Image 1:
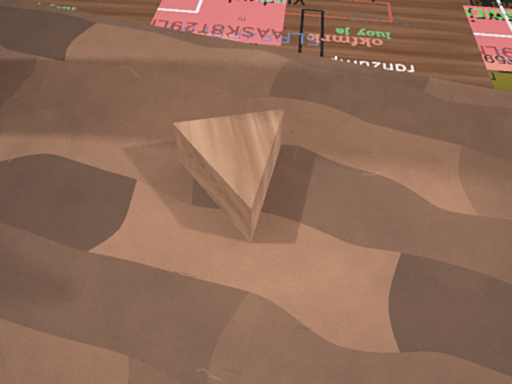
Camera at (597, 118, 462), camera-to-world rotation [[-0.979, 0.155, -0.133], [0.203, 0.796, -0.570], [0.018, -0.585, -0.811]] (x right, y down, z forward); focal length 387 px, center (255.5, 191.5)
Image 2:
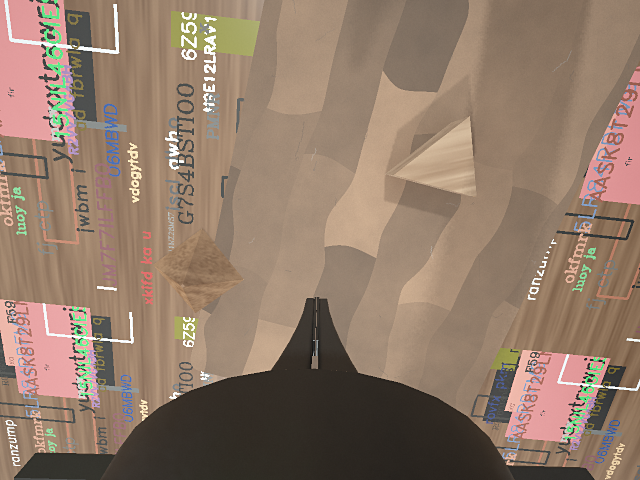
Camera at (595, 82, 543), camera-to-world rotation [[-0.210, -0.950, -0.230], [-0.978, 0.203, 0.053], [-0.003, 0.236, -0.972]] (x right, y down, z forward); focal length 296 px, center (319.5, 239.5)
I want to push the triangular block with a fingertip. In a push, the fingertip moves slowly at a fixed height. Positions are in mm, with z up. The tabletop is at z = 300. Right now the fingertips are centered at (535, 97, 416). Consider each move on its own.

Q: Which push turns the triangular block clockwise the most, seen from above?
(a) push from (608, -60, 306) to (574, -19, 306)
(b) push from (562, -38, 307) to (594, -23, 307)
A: (a)

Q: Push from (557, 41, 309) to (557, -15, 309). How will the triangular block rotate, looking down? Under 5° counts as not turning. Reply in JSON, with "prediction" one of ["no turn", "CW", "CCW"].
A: {"prediction": "CCW"}

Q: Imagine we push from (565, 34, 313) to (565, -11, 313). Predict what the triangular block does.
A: It slides, and turns counterclockwise by about 15° (seen from above).

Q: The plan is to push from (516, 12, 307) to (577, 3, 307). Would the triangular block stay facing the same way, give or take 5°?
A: No

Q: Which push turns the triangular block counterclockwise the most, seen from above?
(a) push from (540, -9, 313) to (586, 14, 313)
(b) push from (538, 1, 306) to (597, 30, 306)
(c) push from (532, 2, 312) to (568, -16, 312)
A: (c)

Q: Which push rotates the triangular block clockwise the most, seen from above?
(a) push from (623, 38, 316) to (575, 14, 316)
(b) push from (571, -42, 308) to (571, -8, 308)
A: (b)

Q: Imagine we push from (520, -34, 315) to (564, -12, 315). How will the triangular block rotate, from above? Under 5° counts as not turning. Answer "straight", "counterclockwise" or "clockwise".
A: counterclockwise

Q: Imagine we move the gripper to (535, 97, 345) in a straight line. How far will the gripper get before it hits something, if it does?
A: All the way
